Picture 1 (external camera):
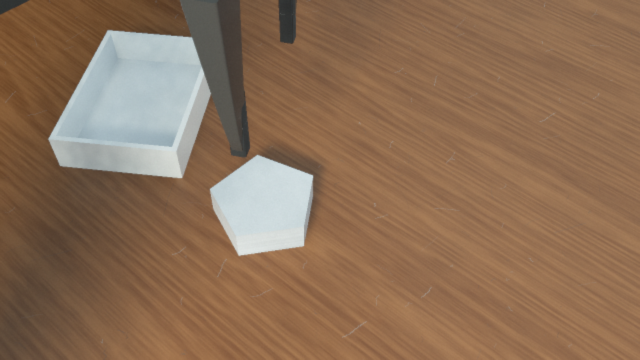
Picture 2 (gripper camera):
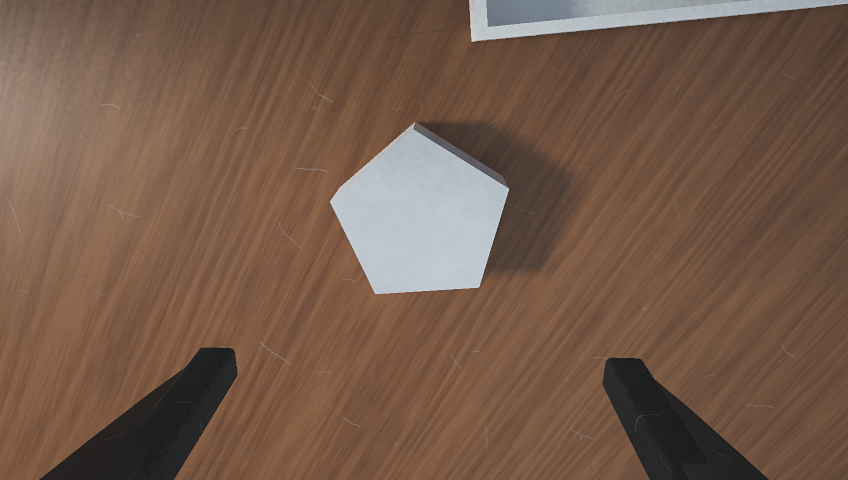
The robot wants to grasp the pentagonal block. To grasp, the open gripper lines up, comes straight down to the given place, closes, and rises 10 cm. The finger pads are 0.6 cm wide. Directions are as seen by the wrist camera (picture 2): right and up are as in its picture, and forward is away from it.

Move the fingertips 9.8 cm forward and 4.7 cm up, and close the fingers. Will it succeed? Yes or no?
Yes
